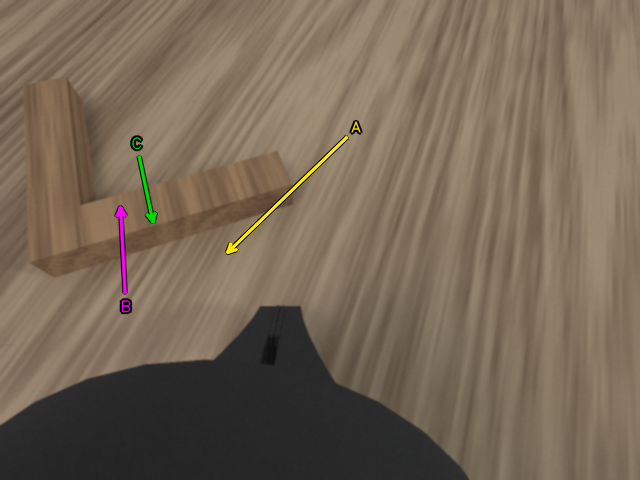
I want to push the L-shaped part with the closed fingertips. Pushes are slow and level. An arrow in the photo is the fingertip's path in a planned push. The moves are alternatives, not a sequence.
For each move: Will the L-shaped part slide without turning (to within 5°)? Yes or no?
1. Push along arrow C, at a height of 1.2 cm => No
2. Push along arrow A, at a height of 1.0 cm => No
